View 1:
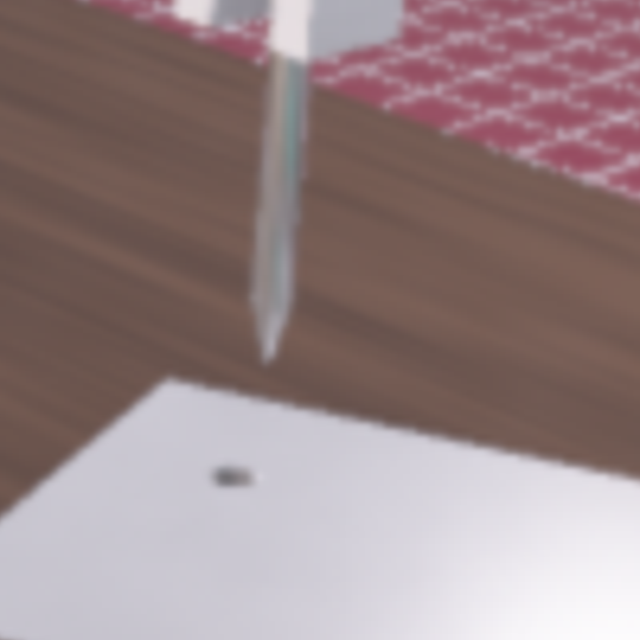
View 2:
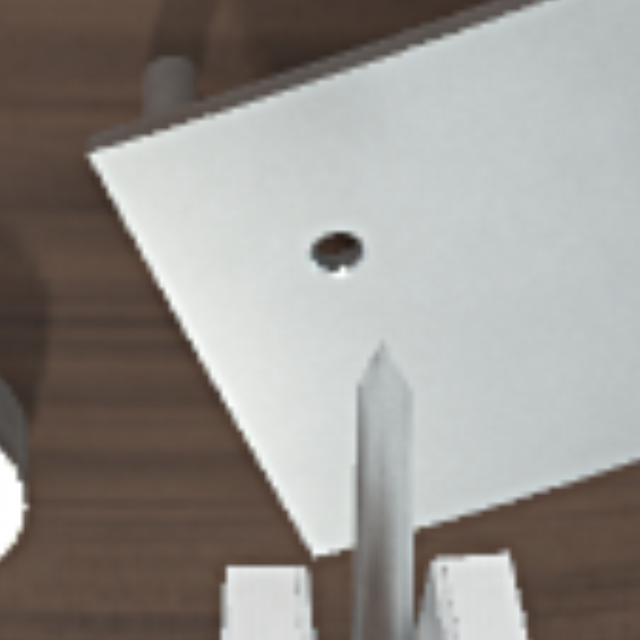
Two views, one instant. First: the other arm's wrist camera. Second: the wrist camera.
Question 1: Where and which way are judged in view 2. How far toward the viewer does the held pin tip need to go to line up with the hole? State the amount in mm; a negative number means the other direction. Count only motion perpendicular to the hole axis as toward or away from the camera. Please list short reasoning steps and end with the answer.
View 2: tip at (382, 345), hole at (337, 254)
View 1: tip at (266, 360), hole at (233, 476)
Let g be the gap along the axis, d the offset away from view 2's camera, and s the offset to the right in view 2
s ≈ 2.5 mm
In view 2 it looks 8.1 mm out along the axis: 0.68 g + 0.74 d - 0.01 s = 8.1
In view 1 it looks 11.5 mm out along the axis: 0.91 g - 0.35 d - 0.23 s = 11.5
Solving: g = 12.9 mm, d = -0.9 mm
Final answer: -0.9
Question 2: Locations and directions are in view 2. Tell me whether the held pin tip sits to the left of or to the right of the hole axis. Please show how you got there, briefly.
Tip at (382, 345), hole at (337, 254)
Gap along the axis ≈ 13.0 mm
Pushed straight in, it lands at (364, 242)
Its miss has a component of 29.0 px to the right
Scale that way ≈ 11.47 px/mm
Offset = 29.0 / 11.47 = 2.5 mm
Final answer: Right
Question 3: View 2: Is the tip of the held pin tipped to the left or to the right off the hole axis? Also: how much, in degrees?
5° right
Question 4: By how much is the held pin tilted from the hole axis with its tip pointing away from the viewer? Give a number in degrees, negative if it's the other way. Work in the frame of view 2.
+10
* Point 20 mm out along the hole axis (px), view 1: (244, 290)
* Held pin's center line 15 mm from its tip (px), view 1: (278, 210)
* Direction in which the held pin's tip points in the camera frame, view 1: [-0.09, 0.98, 0.16]
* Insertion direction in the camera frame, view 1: [-0.09, 0.93, 0.35]
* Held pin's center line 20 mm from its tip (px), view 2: (383, 506)
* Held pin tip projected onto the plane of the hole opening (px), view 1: (259, 480)
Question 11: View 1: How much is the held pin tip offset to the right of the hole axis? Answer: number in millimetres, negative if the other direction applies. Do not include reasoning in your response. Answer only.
+2.6
